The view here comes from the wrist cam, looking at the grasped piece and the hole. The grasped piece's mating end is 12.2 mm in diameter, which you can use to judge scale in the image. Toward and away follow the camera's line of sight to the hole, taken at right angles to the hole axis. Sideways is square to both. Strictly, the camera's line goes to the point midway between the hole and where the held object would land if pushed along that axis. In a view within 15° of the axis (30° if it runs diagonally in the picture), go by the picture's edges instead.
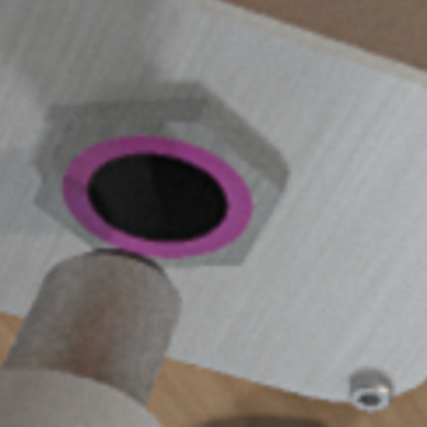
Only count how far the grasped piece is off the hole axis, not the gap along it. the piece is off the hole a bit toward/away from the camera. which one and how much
away, 3.1 mm

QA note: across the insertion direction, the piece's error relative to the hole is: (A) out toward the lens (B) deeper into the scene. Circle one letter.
B

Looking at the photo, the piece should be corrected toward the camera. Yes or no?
Yes
